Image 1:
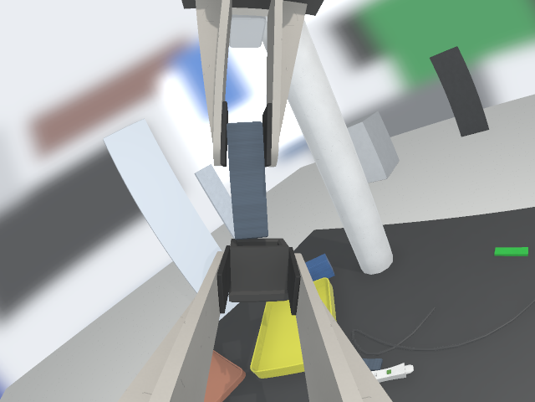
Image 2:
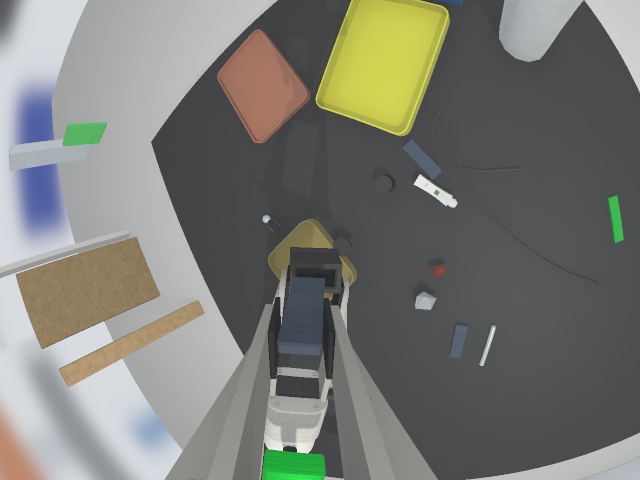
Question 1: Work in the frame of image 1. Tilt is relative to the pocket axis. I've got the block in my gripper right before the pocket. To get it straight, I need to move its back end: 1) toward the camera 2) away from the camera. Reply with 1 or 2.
2

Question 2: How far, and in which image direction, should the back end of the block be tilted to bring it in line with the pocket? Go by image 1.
4° to the right

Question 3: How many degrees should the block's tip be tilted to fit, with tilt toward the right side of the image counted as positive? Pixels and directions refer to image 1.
-4°

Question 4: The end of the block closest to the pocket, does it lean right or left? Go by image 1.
It leans right.

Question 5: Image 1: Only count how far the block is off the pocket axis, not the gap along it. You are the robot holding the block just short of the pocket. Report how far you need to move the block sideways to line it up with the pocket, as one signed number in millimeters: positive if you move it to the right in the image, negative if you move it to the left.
+4 mm

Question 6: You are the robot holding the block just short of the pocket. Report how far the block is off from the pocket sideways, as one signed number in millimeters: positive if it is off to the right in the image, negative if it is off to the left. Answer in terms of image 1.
-4 mm
